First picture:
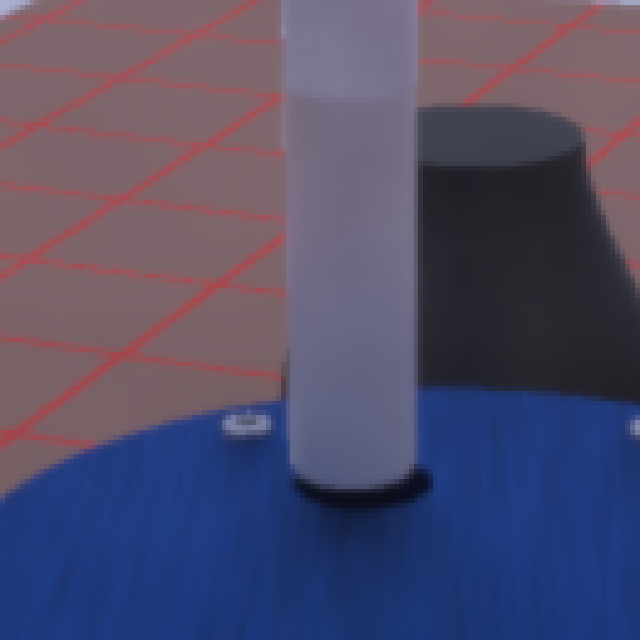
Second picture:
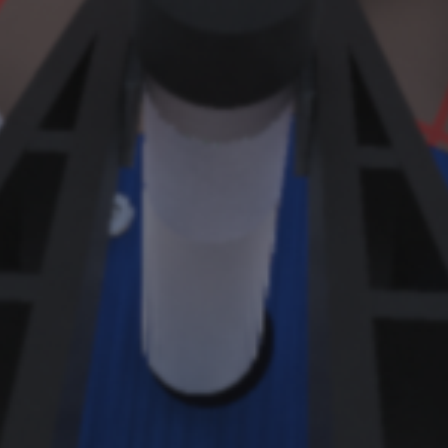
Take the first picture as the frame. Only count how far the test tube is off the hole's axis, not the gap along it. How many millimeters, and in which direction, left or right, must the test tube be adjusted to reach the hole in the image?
0.9 mm, right
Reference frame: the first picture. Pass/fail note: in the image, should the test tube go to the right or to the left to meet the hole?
To the right
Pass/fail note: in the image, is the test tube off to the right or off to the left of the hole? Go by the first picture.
Off to the left
